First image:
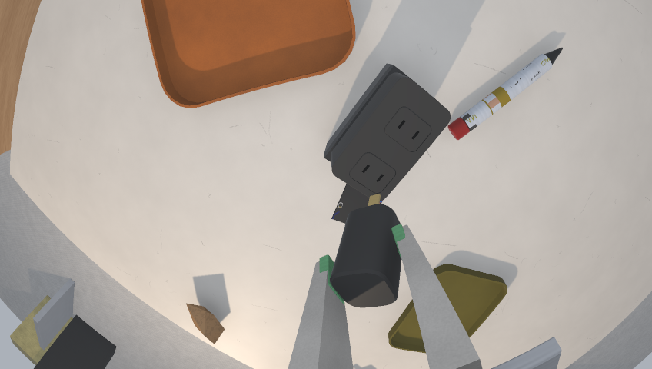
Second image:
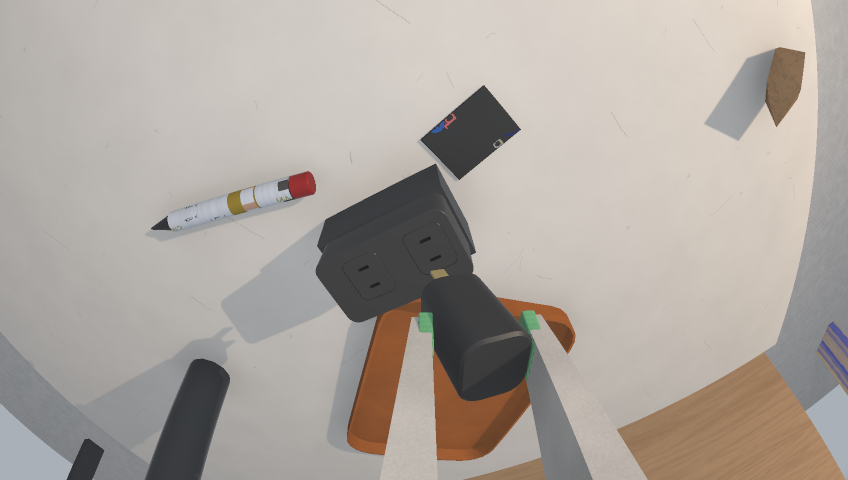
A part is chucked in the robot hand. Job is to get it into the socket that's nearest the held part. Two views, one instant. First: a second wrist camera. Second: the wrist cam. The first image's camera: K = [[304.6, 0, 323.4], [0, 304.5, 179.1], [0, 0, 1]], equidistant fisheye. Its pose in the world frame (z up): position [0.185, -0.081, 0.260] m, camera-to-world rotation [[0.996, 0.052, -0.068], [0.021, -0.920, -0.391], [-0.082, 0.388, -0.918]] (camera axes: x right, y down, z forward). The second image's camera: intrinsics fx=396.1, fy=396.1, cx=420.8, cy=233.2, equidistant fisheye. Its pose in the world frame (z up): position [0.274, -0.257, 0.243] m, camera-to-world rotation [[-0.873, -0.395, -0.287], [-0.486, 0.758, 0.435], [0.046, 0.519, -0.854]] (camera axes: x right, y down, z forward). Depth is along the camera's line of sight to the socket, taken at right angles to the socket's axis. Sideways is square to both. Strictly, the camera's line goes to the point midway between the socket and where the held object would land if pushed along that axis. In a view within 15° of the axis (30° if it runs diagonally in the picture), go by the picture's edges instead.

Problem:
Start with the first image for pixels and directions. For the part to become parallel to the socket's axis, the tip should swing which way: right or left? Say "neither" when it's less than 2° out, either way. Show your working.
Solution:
Tip at [379, 203]
50 mm back along its center line: [367, 270]
If it were straight, that would be at [395, 258]
The difference has a component of 30.8 px left
At about 2.13 px/mm, that's 30.8 / 2.13 = 14.5 mm
Its back end leans asin(14.5 / 50) = 17° that way, so its tip points right
Answer: left
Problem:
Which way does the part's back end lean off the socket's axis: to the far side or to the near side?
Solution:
far side
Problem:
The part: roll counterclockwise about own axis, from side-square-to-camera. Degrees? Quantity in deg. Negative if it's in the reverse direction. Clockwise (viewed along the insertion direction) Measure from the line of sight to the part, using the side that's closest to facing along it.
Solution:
29
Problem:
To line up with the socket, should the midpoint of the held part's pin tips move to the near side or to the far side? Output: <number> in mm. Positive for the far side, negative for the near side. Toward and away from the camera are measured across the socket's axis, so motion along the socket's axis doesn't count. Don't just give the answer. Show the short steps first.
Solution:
The first image: tip at [379, 203], socket at [372, 173]
The second image: tip at [436, 282], socket at [430, 249]
Let g be the gap along the axis, d the offset away from the first image's camera, and s the offset to the right in the first image
s ≈ -2.0 mm
In the first image it looks 18.1 mm out along the axis: 0.45 g + 0.89 d + 0.01 s = 18.1
In the second image it looks 15.7 mm out along the axis: 0.48 g - 0.86 d - 0.16 s = 15.7
Solving: g = 36.0 mm, d = 2.2 mm
Answer: -2.2
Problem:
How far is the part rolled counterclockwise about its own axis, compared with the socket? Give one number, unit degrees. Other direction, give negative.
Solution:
-27
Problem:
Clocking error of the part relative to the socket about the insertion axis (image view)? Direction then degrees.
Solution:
CW 27 deg
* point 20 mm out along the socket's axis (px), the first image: [377, 186]
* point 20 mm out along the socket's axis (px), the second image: [431, 268]
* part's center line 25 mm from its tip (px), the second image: [456, 311]
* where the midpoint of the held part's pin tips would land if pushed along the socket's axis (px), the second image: [434, 246]
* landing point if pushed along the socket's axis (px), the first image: [371, 177]
